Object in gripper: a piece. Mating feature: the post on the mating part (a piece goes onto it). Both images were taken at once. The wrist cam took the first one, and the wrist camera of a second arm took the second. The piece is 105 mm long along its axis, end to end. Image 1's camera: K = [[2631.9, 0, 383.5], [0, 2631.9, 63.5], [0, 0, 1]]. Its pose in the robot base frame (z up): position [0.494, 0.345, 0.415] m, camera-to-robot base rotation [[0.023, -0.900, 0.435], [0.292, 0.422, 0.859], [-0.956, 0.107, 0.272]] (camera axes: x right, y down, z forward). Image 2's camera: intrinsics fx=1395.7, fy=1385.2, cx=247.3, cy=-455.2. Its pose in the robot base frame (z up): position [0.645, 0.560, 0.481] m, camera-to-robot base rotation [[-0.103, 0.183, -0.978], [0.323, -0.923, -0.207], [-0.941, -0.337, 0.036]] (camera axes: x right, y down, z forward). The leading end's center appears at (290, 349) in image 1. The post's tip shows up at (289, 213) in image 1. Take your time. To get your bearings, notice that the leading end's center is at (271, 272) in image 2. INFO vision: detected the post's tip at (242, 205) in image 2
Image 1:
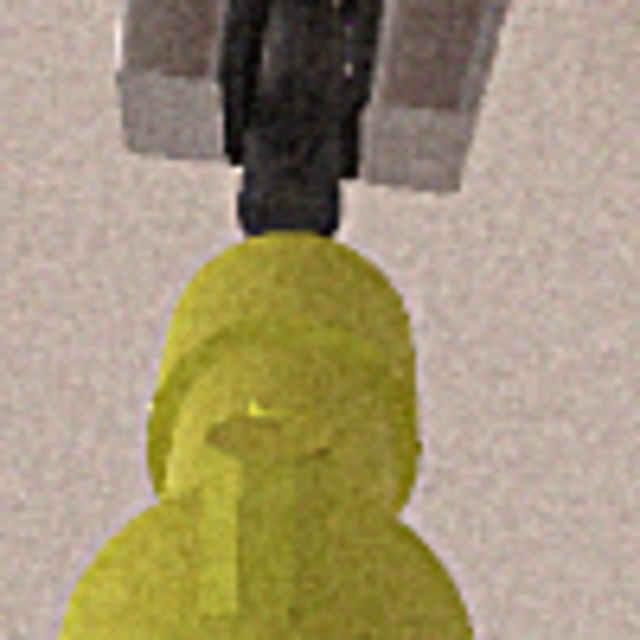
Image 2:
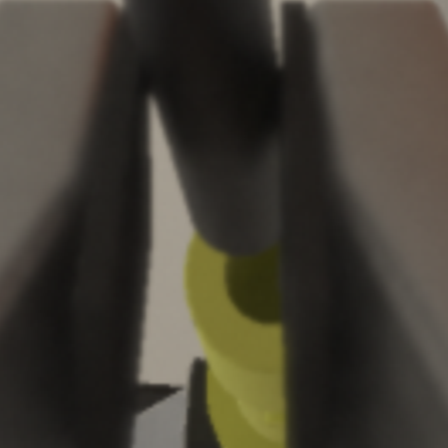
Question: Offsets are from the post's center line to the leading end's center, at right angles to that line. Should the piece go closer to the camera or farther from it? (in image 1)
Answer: Closer

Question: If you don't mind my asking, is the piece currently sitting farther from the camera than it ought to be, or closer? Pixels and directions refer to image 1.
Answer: farther
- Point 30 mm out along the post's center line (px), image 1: (276, 356)
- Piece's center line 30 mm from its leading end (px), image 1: (276, 551)
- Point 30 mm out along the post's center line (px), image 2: (265, 315)
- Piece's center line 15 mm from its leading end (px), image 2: (279, 317)
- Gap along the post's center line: 0.0235 m
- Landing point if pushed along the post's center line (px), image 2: (254, 179)
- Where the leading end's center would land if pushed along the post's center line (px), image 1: (298, 238)
